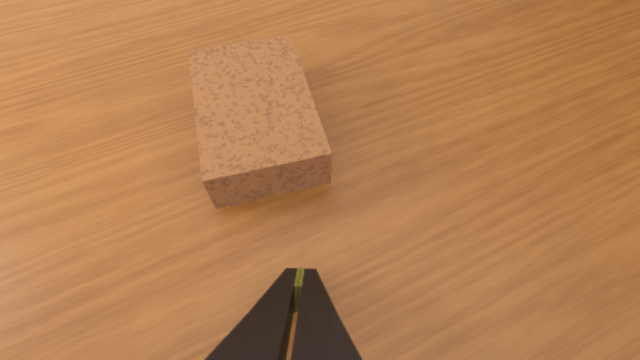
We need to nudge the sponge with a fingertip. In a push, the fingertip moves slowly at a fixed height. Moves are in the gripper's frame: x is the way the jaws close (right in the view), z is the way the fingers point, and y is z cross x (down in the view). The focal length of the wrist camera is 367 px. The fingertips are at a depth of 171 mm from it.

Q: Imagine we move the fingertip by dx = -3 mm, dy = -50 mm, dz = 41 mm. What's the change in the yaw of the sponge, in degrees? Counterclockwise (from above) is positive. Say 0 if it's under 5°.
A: 6

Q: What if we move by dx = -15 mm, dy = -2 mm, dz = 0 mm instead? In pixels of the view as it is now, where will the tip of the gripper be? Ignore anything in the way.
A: (269, 275)
